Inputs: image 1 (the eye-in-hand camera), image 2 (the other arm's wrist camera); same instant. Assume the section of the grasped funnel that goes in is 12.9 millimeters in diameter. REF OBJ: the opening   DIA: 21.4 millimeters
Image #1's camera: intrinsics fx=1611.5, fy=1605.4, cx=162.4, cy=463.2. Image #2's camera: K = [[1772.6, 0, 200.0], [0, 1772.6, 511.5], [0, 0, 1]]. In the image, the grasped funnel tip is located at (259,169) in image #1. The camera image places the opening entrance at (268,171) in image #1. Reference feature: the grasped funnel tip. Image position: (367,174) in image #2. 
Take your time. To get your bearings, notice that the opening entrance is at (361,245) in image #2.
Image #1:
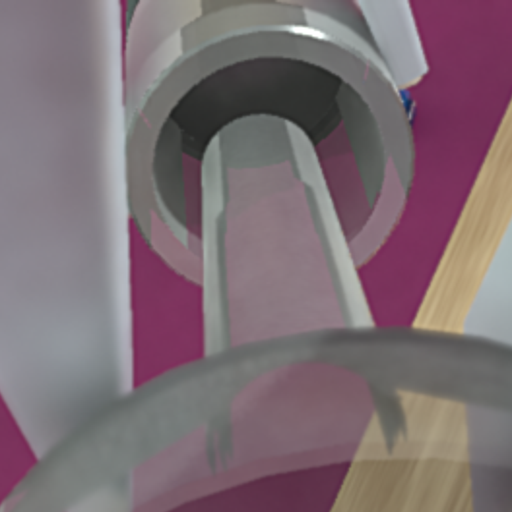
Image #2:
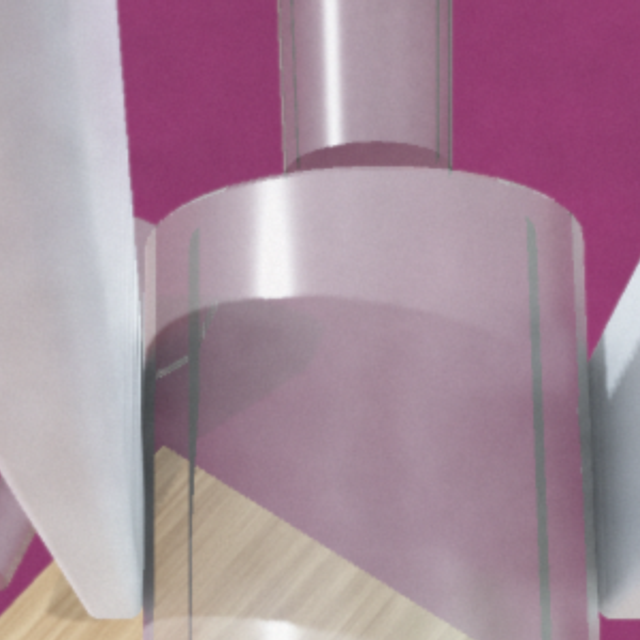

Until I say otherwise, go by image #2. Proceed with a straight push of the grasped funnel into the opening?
Yes. It's lined up and straight, so guide it straight in.
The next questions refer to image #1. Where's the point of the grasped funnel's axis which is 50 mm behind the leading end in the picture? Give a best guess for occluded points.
(309,460)
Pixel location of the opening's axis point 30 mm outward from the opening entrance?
(295,315)
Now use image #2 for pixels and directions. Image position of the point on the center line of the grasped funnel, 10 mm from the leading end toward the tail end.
(365,22)
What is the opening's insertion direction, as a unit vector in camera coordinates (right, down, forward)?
[0.00, 0.98, -0.19]
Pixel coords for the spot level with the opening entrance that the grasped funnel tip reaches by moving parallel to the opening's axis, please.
(369,234)
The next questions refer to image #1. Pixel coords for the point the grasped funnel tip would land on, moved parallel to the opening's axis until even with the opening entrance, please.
(256,154)
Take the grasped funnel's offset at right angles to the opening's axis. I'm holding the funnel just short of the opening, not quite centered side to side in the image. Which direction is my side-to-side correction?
Rightward.
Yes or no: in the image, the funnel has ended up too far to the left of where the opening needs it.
Yes
